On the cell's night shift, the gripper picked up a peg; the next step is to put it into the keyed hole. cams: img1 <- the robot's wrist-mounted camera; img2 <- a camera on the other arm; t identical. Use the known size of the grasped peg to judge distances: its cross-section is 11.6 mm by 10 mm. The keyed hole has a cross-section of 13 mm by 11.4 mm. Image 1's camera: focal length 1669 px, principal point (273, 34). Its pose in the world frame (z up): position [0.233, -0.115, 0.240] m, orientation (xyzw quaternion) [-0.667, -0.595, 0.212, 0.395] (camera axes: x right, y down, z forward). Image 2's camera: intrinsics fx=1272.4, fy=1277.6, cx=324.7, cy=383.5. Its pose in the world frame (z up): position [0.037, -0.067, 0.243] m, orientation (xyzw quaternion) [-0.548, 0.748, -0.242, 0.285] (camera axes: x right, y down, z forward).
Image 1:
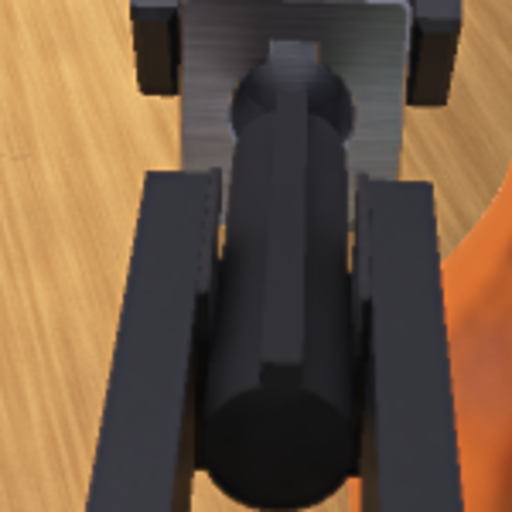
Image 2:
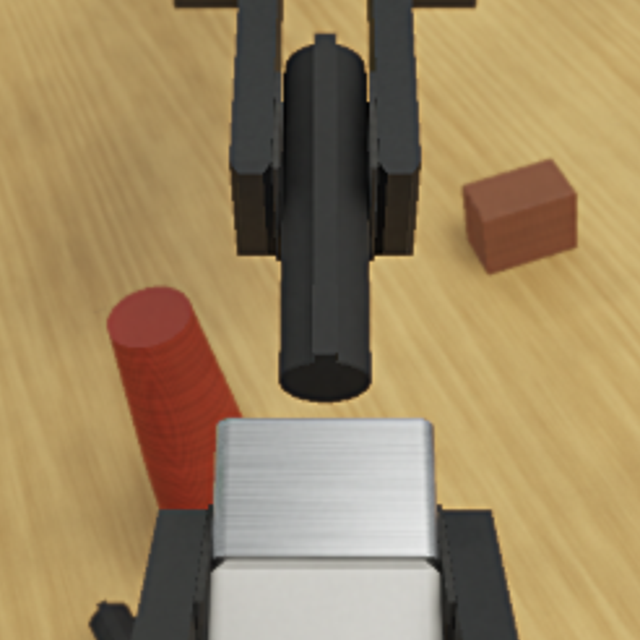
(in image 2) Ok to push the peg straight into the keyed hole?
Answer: Yes. It's lined up and straight, so push it straight in.
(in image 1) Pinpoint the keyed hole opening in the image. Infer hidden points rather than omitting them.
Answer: (291, 116)
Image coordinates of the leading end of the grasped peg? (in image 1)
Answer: (289, 160)
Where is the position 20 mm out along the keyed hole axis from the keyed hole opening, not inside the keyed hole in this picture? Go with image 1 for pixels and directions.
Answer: (287, 215)
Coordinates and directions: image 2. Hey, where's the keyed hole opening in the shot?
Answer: (325, 466)
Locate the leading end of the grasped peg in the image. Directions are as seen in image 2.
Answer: (325, 383)
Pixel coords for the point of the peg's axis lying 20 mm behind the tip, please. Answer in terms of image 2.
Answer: (325, 226)
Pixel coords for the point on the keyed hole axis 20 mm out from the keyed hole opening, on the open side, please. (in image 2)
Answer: (325, 298)
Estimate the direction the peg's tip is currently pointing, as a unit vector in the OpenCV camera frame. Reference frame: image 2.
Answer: [0.00, 0.89, -0.45]
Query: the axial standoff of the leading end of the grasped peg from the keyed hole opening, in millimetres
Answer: 9.6
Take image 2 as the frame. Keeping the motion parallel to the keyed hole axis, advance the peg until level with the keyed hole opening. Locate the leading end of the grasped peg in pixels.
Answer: (325, 466)
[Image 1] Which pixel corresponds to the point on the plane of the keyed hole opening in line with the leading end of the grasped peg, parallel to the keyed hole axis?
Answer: (291, 116)
